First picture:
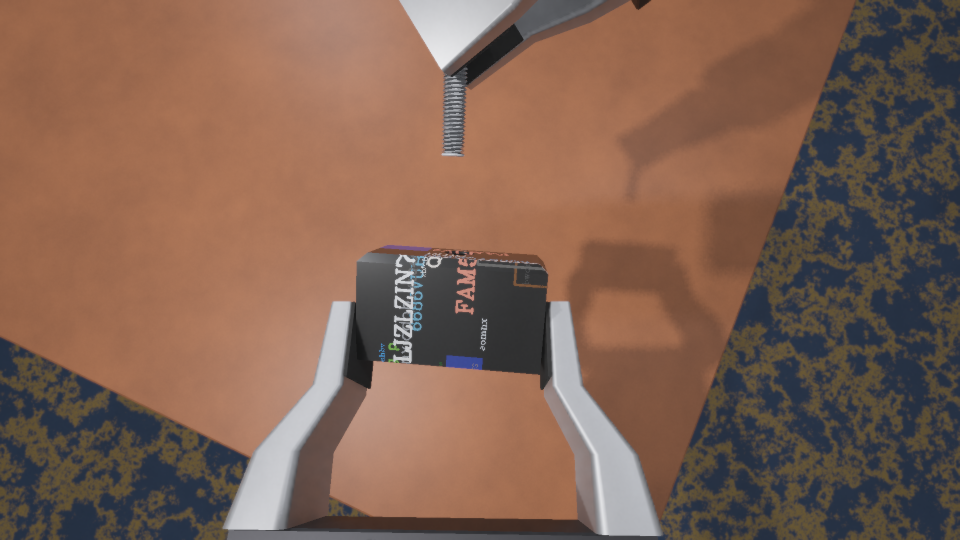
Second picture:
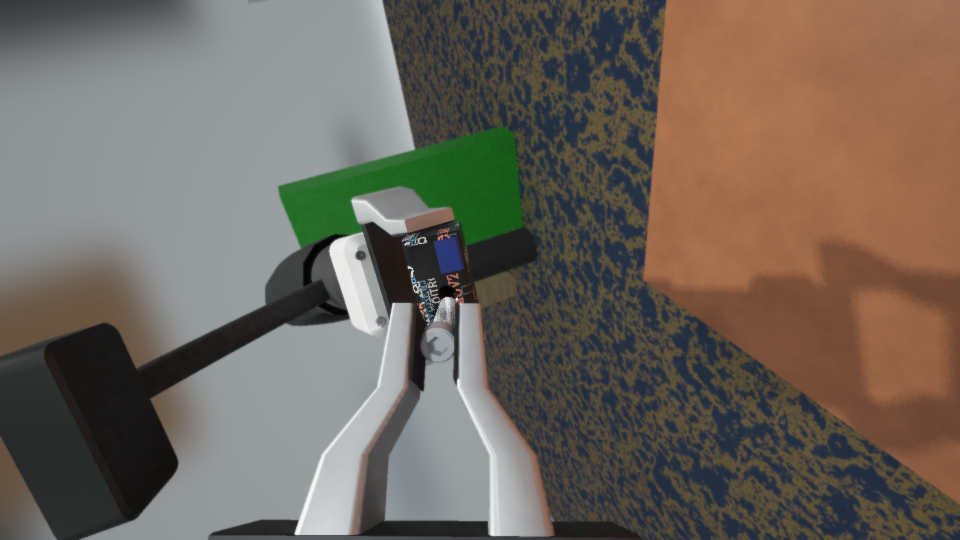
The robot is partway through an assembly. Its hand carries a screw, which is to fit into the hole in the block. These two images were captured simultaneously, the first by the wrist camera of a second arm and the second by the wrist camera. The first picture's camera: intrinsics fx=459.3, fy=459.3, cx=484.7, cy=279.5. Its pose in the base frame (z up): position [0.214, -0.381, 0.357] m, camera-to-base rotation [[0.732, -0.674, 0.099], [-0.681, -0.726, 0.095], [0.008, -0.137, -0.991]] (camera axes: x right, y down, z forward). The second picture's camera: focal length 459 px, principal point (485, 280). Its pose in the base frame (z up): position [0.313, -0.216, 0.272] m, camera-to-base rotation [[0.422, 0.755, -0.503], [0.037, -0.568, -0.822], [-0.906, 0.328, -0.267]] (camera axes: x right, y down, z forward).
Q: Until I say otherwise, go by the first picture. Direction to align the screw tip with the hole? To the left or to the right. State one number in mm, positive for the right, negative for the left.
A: 2.9

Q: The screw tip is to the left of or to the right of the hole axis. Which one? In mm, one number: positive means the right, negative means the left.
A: -2.9

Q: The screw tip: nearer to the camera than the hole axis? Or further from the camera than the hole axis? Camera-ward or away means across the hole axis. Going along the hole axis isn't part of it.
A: further

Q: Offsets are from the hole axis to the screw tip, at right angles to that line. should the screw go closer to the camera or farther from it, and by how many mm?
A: closer to the camera, 2.7 mm
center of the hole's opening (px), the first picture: (459, 253)
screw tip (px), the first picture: (452, 156)
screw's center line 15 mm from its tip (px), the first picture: (454, 92)
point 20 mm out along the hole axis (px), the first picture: (463, 173)
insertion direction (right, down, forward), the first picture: [-0.06, 0.98, 0.18]
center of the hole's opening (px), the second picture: (447, 295)
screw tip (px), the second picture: (448, 305)
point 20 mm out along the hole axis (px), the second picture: (444, 312)
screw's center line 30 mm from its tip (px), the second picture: (439, 340)
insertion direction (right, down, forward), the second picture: [-0.03, -0.25, 0.97]
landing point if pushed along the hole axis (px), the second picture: (451, 285)
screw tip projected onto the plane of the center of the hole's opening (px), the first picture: (448, 251)
